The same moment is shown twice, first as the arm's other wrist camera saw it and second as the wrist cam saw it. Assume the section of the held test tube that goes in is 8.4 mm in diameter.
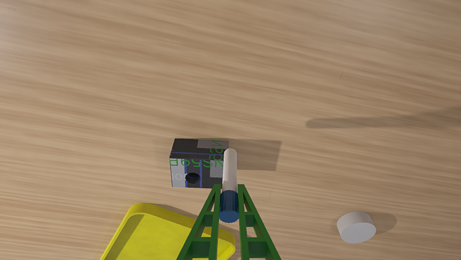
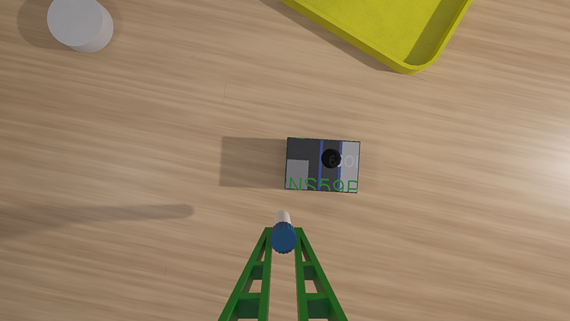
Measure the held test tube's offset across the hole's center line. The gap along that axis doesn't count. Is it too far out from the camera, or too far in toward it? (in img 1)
Too far in toward the camera, 35.5 mm.

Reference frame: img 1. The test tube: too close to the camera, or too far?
Too close

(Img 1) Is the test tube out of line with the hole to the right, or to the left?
right

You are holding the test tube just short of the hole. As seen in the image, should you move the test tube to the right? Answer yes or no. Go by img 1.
No
